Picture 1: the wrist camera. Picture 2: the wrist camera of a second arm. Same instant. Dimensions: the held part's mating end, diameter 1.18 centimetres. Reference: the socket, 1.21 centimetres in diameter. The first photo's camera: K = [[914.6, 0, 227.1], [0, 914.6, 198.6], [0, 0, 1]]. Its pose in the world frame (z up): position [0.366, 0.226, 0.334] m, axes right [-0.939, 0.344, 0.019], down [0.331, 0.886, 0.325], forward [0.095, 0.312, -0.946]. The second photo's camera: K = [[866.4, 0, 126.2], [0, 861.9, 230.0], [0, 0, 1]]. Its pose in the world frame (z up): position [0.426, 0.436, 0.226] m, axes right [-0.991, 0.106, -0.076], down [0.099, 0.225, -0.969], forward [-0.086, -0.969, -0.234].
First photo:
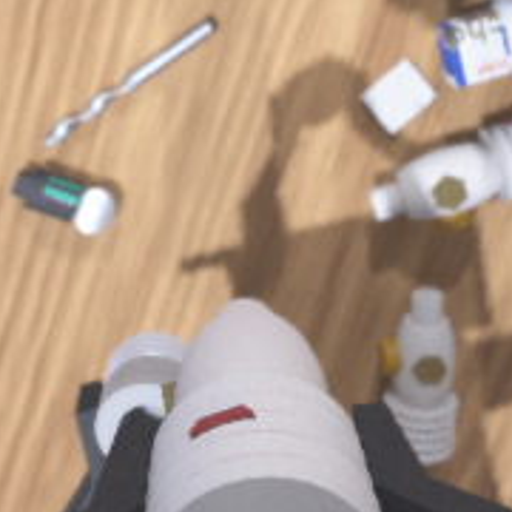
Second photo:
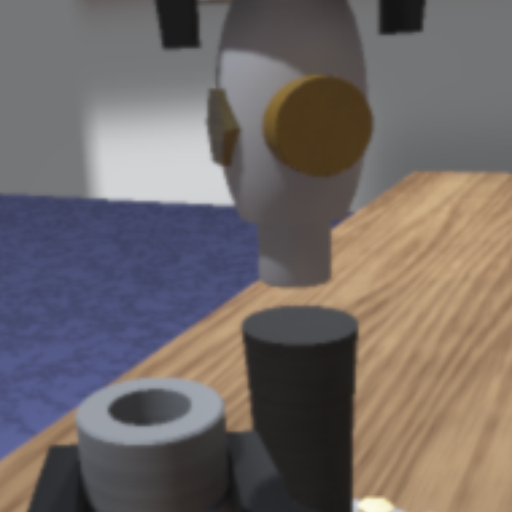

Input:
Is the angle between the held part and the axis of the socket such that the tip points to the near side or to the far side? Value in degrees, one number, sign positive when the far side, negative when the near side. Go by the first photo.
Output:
+2.5

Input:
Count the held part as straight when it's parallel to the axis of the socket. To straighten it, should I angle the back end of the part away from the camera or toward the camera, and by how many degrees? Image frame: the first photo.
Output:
Away from the camera, 2.5 degrees

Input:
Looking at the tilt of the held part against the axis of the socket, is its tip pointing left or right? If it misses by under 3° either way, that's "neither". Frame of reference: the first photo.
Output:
neither

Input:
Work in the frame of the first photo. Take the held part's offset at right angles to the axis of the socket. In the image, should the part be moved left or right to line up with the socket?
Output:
Left

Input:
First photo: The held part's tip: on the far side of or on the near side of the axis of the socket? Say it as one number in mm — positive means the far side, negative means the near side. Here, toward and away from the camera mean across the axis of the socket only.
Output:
-29.6

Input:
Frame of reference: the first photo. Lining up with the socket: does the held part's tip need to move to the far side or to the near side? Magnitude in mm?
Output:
Far side, 29.6 mm
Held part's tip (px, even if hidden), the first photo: (244,327)
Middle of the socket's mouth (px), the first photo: (147,430)
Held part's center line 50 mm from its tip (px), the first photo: (258,486)
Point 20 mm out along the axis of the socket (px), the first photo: (139,492)
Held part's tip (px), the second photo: (295,279)
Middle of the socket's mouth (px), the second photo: (149,406)
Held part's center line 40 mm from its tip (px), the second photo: (288,34)
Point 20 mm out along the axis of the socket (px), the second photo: (138,274)
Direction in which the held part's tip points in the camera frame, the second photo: [0.07, 0.98, 0.20]
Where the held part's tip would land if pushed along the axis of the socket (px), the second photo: (297,335)
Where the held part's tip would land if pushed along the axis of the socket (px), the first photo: (242,303)

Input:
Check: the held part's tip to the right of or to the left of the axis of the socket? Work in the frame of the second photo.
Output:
Right

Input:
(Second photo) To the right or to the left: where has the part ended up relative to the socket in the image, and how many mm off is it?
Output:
To the right, 23.5 mm
